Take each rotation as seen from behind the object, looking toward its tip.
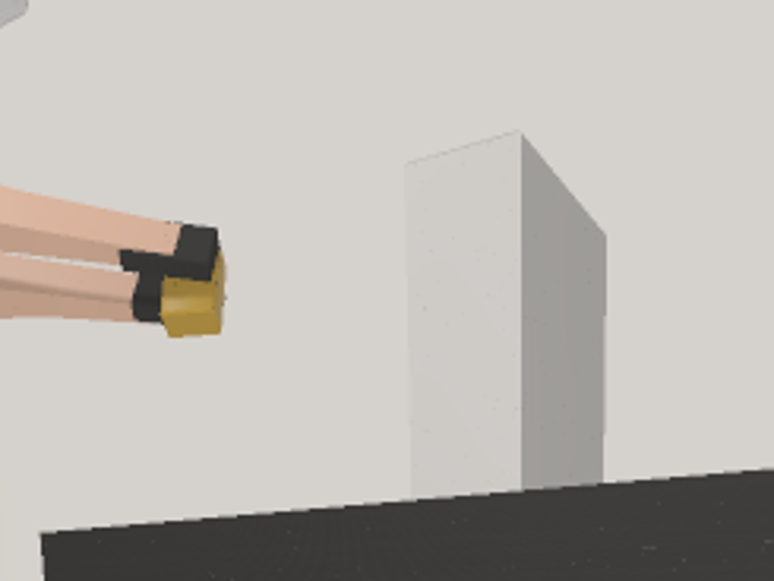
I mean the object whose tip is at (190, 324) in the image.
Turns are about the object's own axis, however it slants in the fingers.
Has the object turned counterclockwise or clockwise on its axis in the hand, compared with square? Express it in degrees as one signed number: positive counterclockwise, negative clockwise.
-7
